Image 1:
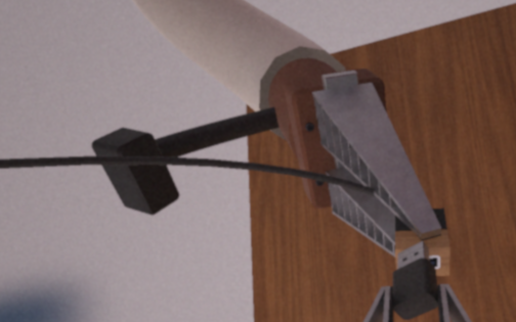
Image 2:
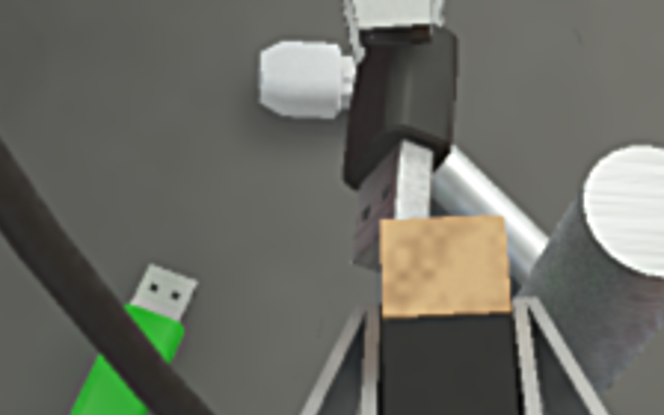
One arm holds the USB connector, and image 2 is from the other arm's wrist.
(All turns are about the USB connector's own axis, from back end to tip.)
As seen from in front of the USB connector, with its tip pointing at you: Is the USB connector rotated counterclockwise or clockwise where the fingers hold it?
Clockwise
